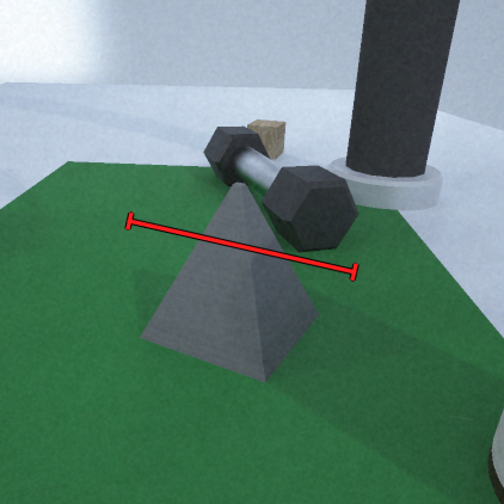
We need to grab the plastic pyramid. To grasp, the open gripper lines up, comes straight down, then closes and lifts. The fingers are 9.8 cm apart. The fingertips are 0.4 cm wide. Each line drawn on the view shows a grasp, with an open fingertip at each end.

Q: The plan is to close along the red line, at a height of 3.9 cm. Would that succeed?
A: Yes
